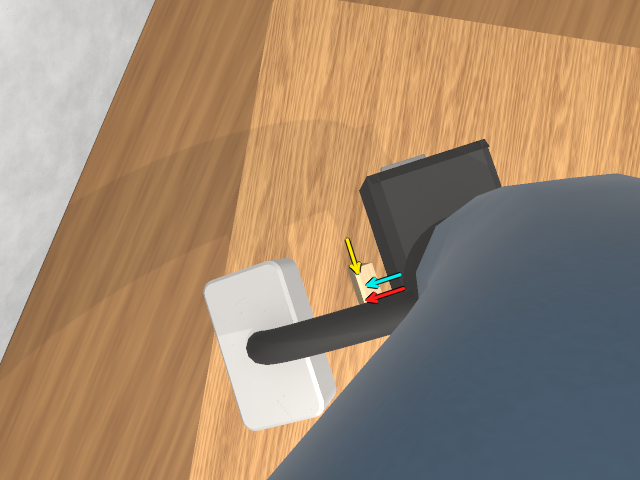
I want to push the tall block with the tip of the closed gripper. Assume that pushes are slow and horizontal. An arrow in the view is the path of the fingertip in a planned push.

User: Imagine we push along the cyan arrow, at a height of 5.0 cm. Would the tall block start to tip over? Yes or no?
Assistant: Yes
